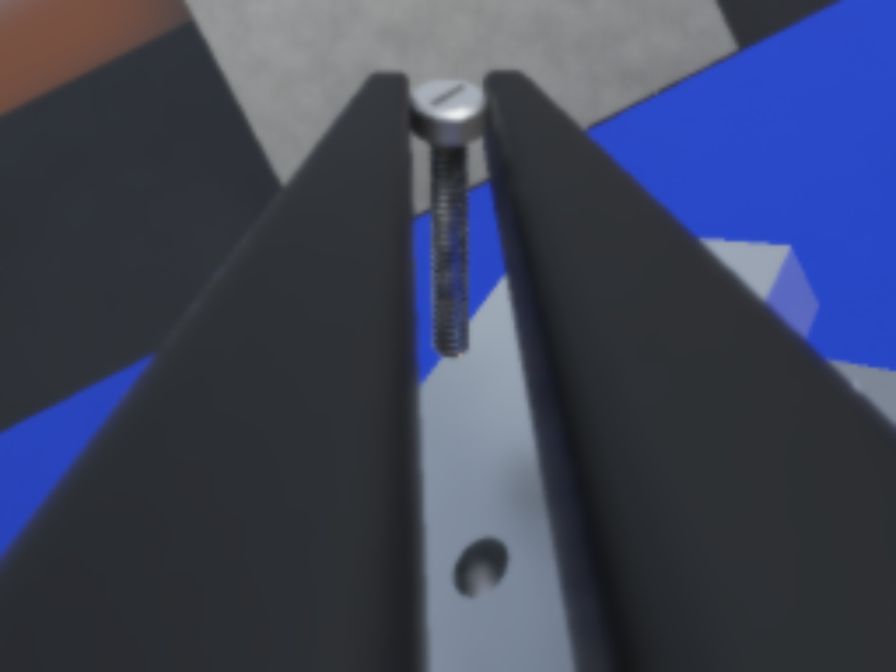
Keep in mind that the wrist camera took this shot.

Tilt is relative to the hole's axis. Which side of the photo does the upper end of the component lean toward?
The right.

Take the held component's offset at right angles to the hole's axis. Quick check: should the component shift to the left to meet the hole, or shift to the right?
It should shift to the left.

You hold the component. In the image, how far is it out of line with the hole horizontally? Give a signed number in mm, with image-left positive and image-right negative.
-5.2 mm

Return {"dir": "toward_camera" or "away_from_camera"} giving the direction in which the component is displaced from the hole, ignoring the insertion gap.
{"dir": "away_from_camera"}

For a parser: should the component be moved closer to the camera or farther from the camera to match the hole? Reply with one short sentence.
It should be moved closer to the camera.

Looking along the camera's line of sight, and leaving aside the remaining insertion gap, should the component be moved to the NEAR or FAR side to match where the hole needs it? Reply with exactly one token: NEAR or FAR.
NEAR

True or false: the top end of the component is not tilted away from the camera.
True

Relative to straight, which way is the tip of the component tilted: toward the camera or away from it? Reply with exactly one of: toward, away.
away
